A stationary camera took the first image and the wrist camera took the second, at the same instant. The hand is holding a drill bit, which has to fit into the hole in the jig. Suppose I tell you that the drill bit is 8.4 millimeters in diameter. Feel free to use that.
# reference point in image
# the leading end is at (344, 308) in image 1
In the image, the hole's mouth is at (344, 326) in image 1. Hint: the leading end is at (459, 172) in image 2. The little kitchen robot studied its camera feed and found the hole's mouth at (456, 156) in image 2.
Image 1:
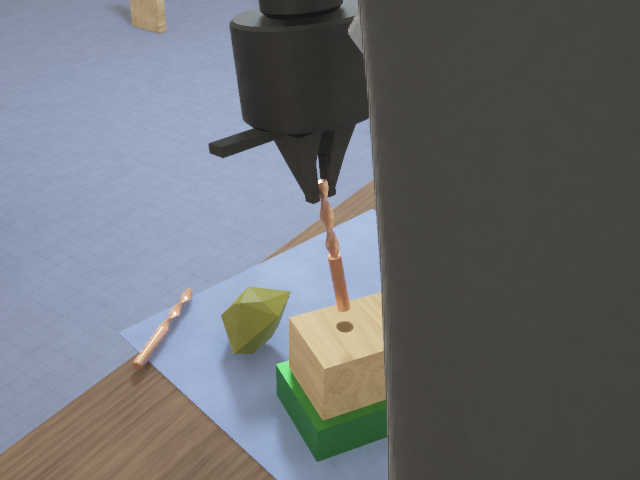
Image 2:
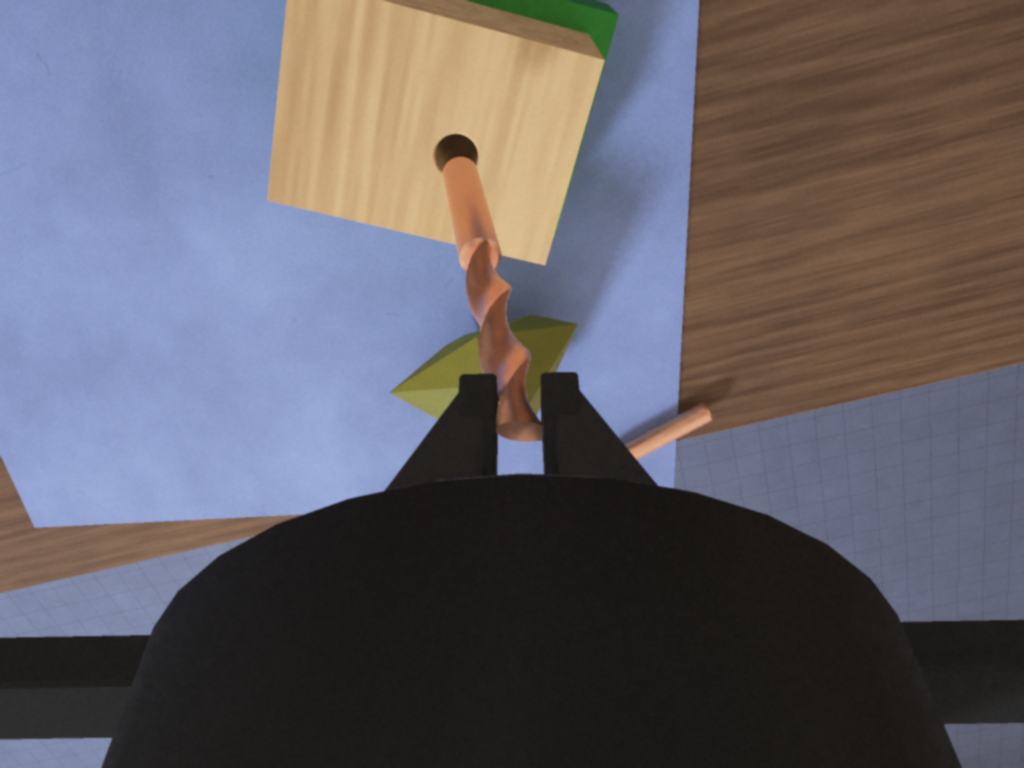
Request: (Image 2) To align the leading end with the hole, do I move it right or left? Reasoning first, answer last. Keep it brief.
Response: Leading end at (459, 172), hole at (456, 156)
Gap along the axis ≈ 15.6 mm
Pushed straight in, it lands at (463, 154)
Its miss has a component of 6.4 px right
Scale that way ≈ 4.0 px/mm
Offset = 6.4 / 4.0 = 1.6 mm
Final answer: left
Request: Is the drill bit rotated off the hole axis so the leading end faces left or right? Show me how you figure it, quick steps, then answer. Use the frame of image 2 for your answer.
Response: Leading end at (459, 172)
50 mm back along its center line: (485, 278)
If it were straight, that would be at (445, 251)
The difference has a component of 45.2 px right
At about 5.44 px/mm, that's 45.2 / 5.44 = 8.3 mm
Its tail end leans asin(8.3 / 50) = 10° that way, so its leading end points left
Final answer: left
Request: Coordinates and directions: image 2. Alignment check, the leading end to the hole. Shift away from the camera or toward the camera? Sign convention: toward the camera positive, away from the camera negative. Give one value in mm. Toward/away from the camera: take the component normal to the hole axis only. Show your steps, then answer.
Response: Image 2: leading end at (459, 172), hole at (456, 156)
Image 1: leading end at (344, 308), hole at (344, 326)
Let g be the gap along the axis, d the offset away from image 2's camera, and s the offset to the right in image 2
s ≈ 1.6 mm
In image 2 it looks 3.5 mm out along the axis: 0.27 g + 0.96 d - 0.01 s = 3.5
In image 1 it looks 11.2 mm out along the axis: 0.77 g + 0.55 d - 0.32 s = 11.2
Solving: g = 15.8 mm, d = -0.8 mm
Final answer: -0.8
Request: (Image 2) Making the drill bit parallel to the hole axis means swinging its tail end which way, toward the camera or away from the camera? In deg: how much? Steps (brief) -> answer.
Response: Leading end at (459, 172)
50 mm back along its center line: (485, 278)
If it were straight, that would be at (445, 251)
The difference has a component of 20.1 px away from the camera
At about 5.06 px/mm, that's 20.1 / 5.06 = 4.0 mm
Its tail end leans asin(4.0 / 50) = 5° that way, so its leading end points toward the camera
Final answer: toward, 5°
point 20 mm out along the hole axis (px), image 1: (346, 302)
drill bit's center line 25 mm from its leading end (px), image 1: (338, 277)
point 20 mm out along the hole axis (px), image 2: (451, 179)
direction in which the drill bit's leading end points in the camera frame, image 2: [-0.15, -0.60, 0.79]
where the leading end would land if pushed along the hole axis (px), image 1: (343, 327)
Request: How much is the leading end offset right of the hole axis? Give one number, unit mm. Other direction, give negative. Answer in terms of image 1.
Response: -1.0
